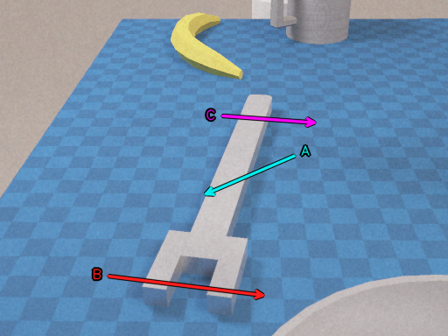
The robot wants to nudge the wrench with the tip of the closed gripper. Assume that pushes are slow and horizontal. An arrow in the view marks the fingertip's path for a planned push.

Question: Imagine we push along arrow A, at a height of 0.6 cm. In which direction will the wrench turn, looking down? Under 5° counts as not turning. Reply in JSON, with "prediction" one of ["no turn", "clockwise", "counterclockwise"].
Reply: {"prediction": "no turn"}

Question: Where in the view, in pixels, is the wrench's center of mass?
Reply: [230, 183]

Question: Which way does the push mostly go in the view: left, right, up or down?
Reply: left

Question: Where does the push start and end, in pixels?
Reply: From [294, 155] to [206, 193]
